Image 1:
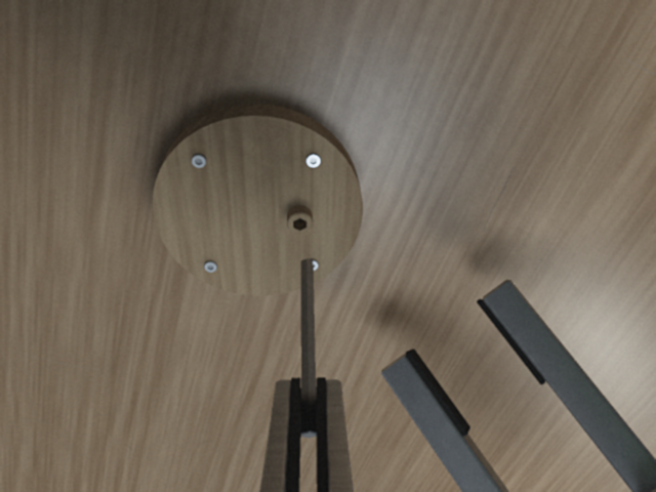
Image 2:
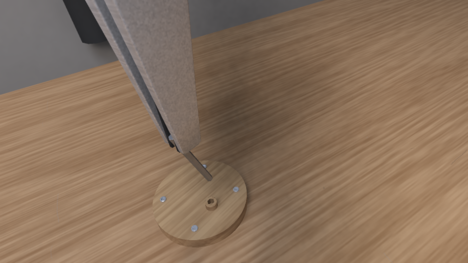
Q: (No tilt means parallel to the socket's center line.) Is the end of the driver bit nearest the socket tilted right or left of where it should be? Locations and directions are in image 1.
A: right
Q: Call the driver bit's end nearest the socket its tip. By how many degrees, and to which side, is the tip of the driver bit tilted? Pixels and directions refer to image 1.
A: 1.7° to the right
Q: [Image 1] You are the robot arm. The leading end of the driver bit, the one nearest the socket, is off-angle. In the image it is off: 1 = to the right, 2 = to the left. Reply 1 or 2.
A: 1
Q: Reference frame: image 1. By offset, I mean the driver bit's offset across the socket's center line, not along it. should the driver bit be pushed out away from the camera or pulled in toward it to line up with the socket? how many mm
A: pushed out away from the camera, 2.2 mm
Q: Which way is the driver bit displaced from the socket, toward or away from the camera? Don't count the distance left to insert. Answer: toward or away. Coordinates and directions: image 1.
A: toward
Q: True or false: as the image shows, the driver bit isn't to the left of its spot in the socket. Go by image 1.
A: True
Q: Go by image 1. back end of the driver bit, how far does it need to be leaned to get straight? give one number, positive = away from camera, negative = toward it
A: -19.0°
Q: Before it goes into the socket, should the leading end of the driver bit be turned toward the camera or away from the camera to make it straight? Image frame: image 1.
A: away
